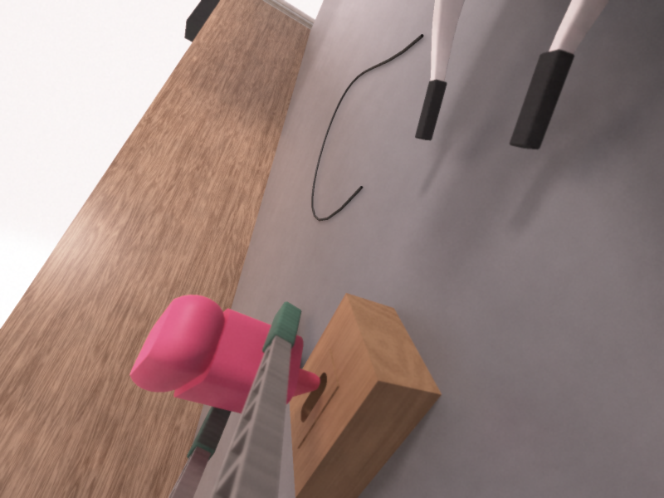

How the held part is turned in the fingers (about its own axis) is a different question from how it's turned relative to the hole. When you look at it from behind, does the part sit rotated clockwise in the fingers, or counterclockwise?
clockwise
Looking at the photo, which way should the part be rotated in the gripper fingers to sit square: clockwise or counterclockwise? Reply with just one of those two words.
counterclockwise
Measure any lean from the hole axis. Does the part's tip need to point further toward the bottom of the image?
No
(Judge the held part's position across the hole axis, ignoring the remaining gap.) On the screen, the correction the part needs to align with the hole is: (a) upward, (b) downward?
(b) downward
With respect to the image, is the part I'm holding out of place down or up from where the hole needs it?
up
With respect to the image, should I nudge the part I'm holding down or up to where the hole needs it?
down
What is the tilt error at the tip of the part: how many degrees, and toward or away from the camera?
8° away from the camera
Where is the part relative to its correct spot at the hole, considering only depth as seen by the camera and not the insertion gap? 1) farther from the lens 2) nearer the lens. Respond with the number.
2
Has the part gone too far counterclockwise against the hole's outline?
No
